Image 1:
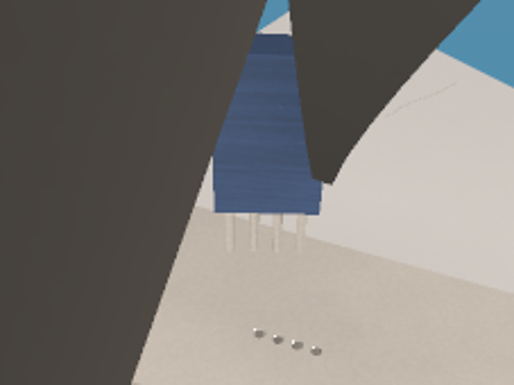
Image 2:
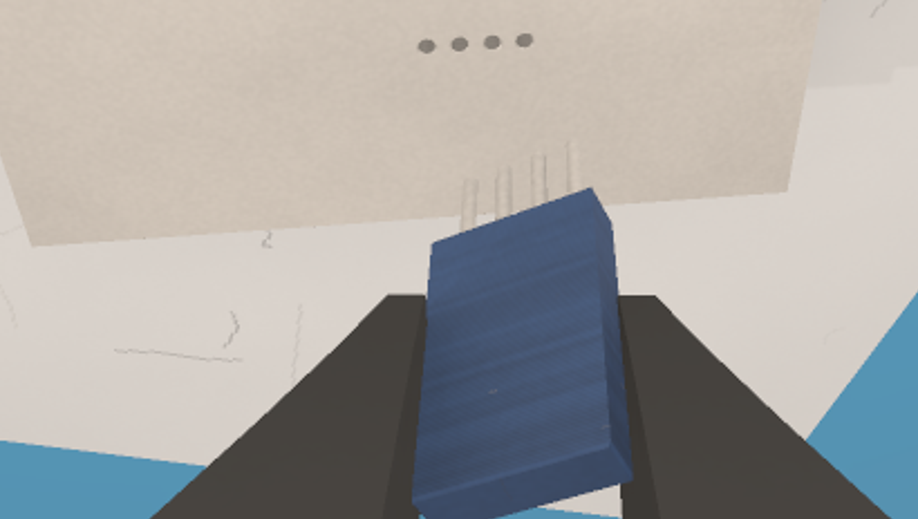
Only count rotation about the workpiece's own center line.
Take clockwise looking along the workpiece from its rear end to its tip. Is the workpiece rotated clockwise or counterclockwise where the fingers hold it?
Counterclockwise
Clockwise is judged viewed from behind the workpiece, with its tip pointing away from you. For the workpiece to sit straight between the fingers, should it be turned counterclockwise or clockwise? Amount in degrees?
25 deg clockwise
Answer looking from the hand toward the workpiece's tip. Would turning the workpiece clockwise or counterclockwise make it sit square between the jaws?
Clockwise
